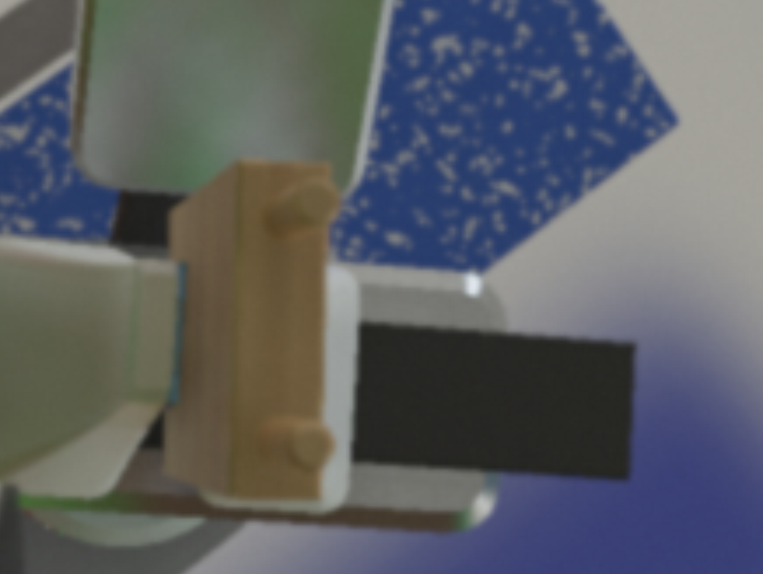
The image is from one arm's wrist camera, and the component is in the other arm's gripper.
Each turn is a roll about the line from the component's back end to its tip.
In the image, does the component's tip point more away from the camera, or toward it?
toward
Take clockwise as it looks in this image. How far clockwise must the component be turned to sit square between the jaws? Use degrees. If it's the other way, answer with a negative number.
3
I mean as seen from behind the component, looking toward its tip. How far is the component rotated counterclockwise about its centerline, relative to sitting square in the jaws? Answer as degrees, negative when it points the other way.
-3
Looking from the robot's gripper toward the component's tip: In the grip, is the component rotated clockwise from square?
yes
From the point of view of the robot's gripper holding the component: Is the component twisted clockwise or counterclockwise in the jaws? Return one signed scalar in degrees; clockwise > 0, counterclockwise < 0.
3
